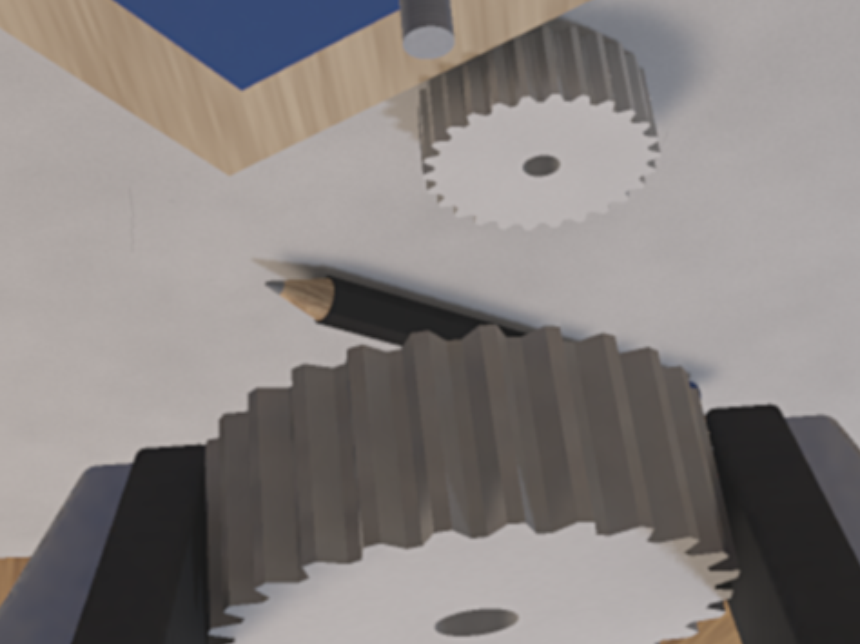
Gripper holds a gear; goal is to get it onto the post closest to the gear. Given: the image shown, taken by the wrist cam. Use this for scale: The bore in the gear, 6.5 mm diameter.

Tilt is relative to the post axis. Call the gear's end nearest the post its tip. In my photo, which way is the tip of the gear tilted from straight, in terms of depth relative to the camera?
Toward the camera
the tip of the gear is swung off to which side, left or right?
left
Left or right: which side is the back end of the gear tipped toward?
Right
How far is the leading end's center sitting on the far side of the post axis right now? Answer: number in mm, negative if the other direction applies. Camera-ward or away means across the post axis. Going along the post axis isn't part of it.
2.3
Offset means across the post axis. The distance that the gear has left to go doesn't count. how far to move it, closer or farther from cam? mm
closer, 2.3 mm
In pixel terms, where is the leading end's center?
(453, 441)
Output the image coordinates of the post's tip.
(428, 43)
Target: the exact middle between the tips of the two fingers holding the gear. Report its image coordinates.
(462, 498)
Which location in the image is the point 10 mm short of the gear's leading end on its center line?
(469, 563)
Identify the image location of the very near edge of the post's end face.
(427, 26)
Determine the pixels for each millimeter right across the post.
10.2
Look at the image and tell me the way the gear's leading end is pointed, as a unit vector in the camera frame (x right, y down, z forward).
[-0.10, -0.78, 0.62]
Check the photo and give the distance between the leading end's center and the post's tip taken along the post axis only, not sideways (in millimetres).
40.1 mm
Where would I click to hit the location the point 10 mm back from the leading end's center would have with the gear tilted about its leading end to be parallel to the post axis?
(464, 562)
